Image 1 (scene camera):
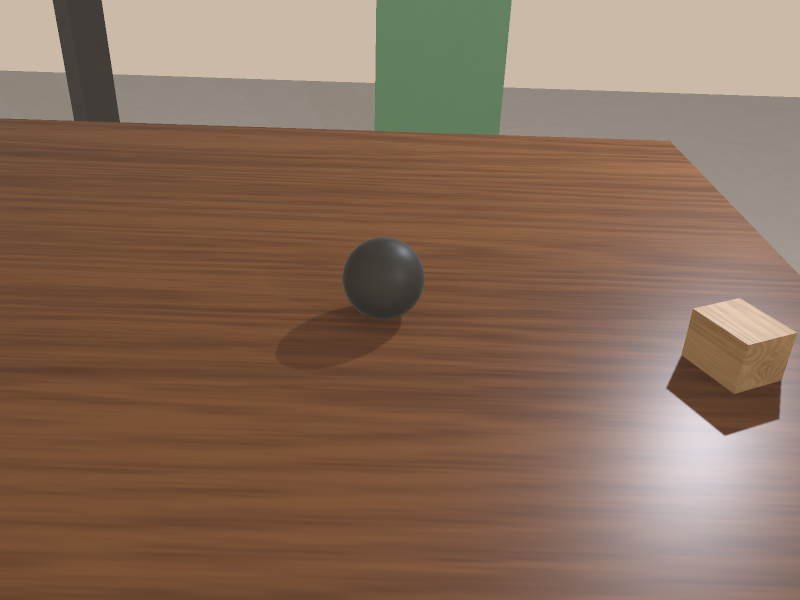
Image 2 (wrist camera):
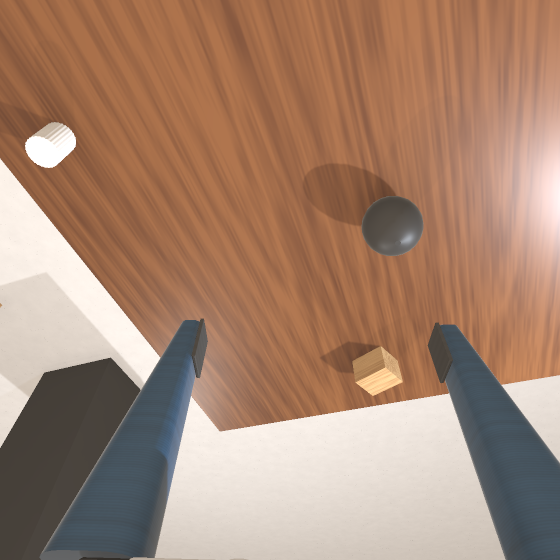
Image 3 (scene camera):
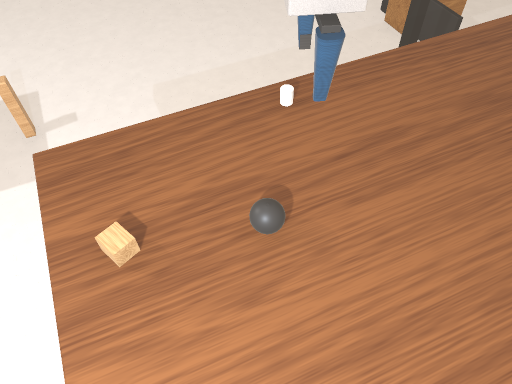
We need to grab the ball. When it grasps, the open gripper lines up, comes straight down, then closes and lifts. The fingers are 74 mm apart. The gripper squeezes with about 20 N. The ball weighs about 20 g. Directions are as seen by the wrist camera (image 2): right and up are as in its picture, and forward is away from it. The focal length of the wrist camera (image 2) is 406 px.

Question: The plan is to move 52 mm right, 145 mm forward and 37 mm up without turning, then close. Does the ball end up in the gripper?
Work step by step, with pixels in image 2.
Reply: Open fingertips: (319, 250) and (428, 251)
Their height above the table: 24 mm
Way in: clear.
The fingers overlap it by 12 mm from their tips.
They only catch its edge, so the first finger pushes it aside.
Answer: No.

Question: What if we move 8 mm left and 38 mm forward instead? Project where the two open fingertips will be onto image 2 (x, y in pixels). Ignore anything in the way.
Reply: (204, 318) and (379, 321)

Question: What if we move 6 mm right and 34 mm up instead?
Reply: (224, 227) and (450, 230)
